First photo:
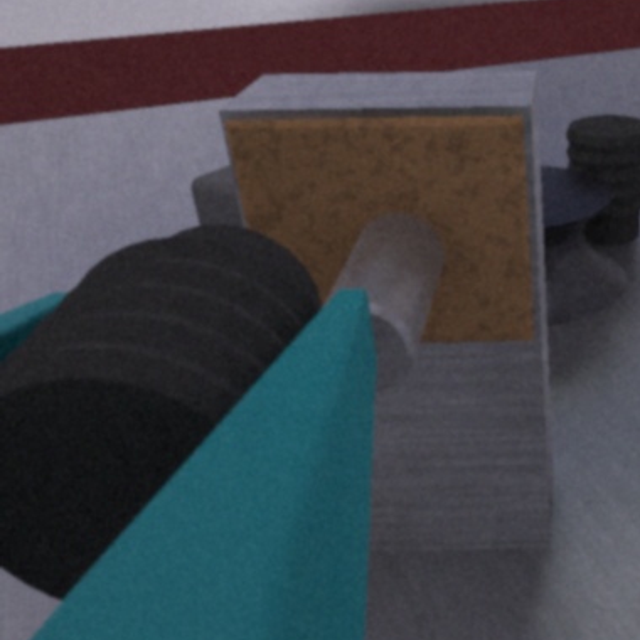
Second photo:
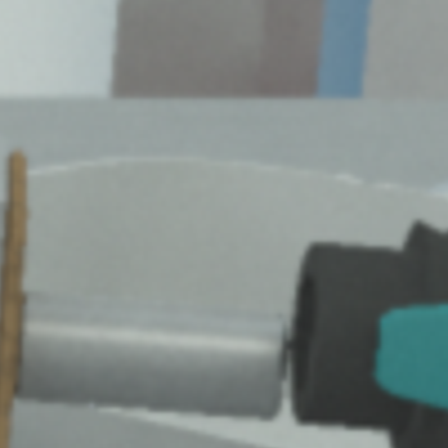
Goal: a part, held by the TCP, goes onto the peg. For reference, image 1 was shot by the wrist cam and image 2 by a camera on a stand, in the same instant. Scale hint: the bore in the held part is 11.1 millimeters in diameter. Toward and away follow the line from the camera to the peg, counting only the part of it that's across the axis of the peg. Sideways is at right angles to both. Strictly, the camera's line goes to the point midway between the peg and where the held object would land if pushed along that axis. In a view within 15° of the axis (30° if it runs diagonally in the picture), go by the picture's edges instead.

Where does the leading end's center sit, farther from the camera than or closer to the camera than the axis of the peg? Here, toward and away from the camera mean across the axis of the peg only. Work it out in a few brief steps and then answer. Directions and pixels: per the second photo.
The second photo: leading end at [303, 332], peg at [282, 366]
The first photo: leading end at [233, 304], peg at [361, 351]
Let g be the gap along the axis, d the offset away from the second photo's camera, and s the offset downward in the second photo
s ≈ -3.3 mm
In the second photo it looks 1.7 mm out along the axis: 1.0 g - 0.09 d = 1.7
In the first photo it looks -12.7 mm across the axis (right is positive): 0.97 d + 0.25 s = -12.7
Solving: g = 0.6 mm, d = -12.2 mm
Answer: Closer
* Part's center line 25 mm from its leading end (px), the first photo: [140, 463]
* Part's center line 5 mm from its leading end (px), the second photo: [357, 337]
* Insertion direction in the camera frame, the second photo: [-1.00, -0.08, 0.01]
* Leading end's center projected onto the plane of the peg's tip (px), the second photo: [297, 332]
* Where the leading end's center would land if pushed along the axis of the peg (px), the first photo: [235, 302]
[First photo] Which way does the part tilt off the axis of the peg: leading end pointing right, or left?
Left
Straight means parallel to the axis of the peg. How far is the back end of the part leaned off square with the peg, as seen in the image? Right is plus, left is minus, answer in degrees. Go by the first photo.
3°
